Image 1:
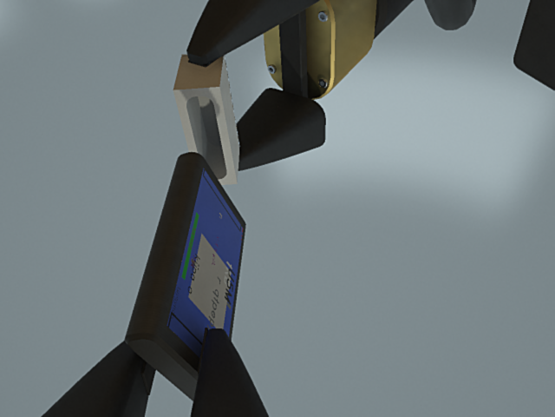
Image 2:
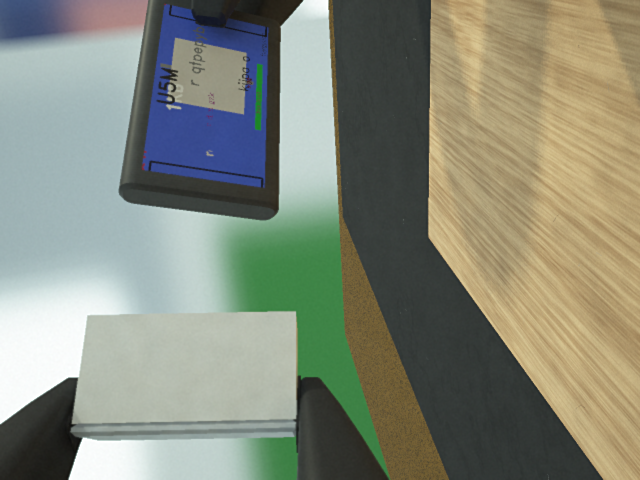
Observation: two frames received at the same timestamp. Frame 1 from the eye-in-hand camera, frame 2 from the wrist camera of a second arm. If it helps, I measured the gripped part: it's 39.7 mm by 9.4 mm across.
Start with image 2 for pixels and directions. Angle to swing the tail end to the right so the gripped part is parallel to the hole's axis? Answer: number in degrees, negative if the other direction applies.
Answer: -1

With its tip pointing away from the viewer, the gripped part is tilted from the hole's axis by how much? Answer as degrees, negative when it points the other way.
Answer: -4

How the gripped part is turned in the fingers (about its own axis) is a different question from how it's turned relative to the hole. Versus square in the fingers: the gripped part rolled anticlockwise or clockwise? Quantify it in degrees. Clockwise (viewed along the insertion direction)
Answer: Anticlockwise, 20°

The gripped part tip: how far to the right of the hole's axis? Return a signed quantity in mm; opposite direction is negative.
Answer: -1.2

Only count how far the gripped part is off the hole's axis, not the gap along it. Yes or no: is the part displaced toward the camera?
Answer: Yes

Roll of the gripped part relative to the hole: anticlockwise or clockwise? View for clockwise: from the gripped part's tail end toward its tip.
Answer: Anticlockwise

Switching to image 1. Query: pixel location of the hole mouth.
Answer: (207, 141)

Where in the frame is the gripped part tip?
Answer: (214, 192)

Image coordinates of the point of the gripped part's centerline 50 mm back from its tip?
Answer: (188, 319)

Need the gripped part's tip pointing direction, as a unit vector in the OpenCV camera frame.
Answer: [0.05, -0.71, 0.70]

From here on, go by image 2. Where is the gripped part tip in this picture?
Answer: (201, 205)

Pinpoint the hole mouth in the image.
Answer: (198, 322)

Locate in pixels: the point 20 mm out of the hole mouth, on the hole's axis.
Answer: (203, 244)

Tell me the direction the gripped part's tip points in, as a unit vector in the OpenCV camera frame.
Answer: [0.02, 0.89, -0.45]

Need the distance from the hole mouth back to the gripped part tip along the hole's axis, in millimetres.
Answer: 28.8 mm

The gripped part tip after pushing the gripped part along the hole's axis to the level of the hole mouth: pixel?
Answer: (193, 317)

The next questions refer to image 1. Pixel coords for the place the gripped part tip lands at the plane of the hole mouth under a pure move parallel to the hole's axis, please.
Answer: (219, 140)

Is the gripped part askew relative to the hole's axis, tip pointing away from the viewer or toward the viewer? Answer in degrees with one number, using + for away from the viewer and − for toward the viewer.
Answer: -1

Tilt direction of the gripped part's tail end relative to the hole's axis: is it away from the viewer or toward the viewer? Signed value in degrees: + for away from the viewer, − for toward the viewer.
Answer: 1
